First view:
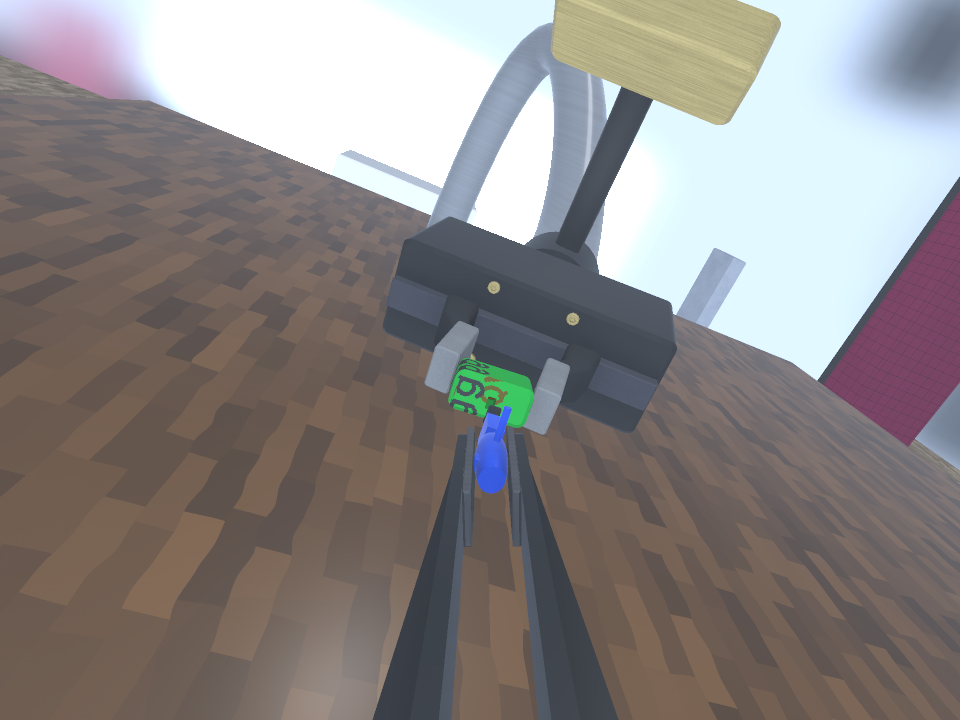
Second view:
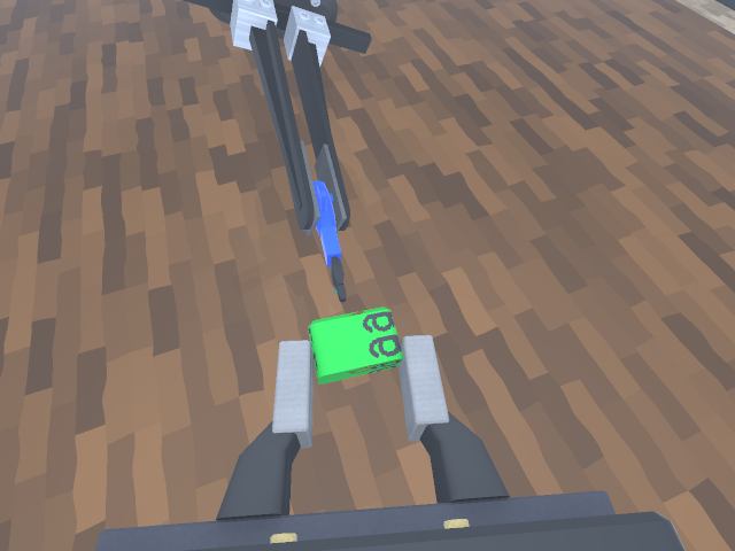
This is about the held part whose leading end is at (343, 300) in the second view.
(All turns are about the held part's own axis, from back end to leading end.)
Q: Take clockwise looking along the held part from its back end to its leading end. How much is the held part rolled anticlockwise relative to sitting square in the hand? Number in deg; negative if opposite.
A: -19
